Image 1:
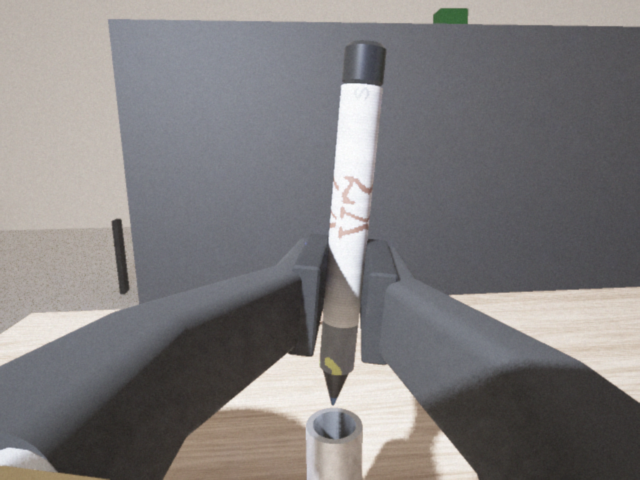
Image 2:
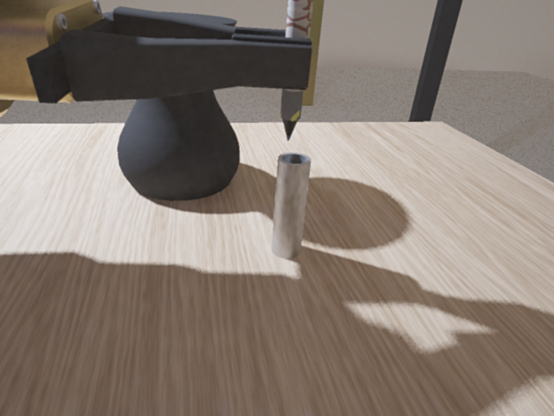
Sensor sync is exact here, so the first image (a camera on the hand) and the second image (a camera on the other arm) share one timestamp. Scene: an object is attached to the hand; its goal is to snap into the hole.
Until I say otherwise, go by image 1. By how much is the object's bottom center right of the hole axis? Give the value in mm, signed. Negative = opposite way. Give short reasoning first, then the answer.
Bottom at (332, 404), hole at (334, 424)
Gap along the axis ≈ 8.7 mm
Pushed straight in, it lands at (333, 433)
Its miss has a component of 1.4 px left
Scale that way ≈ 3.63 px/mm
Offset = 1.4 / 3.63 = 0.4 mm
So: -0.4

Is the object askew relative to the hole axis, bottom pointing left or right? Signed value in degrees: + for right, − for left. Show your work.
Bottom at (332, 404)
50 mm back along its center line: (349, 221)
If it were straight, that would be at (331, 220)
The difference has a component of 17.8 px right
At about 4.15 px/mm, that's 17.8 / 4.15 = 4.3 mm
Its upper end leans asin(4.3 / 50) = 5° that way, so its bottom points left
So: -5

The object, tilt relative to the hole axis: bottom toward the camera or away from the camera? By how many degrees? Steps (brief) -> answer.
Bottom at (332, 404)
50 mm back along its center line: (349, 221)
If it were straight, that would be at (331, 220)
The difference has a component of 0.2 px toward the camera
At about 0.72 px/mm, that's 0.2 / 0.72 = 0.3 mm
Its upper end leans asin(0.3 / 50) = 0° that way
So: 0°

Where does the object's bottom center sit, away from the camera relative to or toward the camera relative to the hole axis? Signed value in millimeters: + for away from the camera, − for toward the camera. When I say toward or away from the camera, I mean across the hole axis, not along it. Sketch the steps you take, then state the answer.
Image 1: bottom at (332, 404), hole at (334, 424)
Image 2: bottom at (288, 140), hole at (294, 158)
Let g be the gap along the axis, d the offset away from image 1's camera, and s the offset to the right in image 1
s ≈ -0.4 mm
In image 1 it looks 4.8 mm out along the axis: 0.81 g + 0.59 d = 4.8
In image 2 it looks -3.7 mm across the axis (right is positive): 0.99 d + 0.17 s = -3.7
Solving: g = 8.6 mm, d = -3.7 mm
So: -3.7
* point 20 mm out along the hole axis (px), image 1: (334, 359)
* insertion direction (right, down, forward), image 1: [0.01, 0.98, 0.22]
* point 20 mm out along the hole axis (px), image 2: (298, 116)
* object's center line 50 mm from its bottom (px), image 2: (299, 21)
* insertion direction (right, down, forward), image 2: [-0.06, 0.86, 0.50]
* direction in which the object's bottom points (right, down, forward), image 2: [-0.07, 0.82, 0.57]
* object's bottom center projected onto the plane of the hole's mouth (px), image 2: (286, 158)
